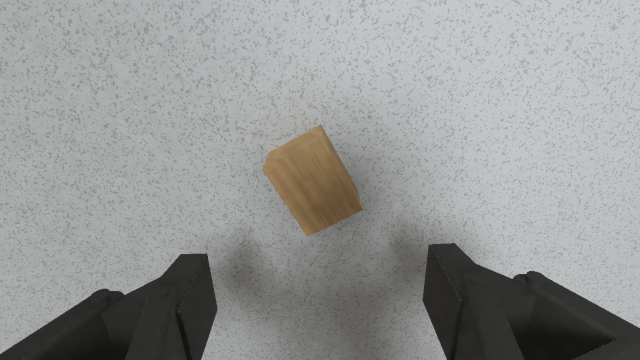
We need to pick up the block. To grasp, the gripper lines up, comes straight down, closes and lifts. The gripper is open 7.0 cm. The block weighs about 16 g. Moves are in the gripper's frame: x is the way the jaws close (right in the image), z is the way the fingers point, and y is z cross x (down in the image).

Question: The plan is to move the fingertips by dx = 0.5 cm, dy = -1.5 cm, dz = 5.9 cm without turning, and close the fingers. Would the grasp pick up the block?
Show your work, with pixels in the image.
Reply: Open fingertips: [251, 171] and [401, 165]
Their height above the table: 1.2 cm
Way in: clear.
The fingers overlap it by 1.0 cm from their tips.
Width at the pads: 3.7 cm
Once gripped, the pads press on it head-on.
Weight: about 16 g
Center of mass: [314, 180], 0.7 cm horizontally from the middle of where it's gripped
The pads can hold that.
Answer: Yes.
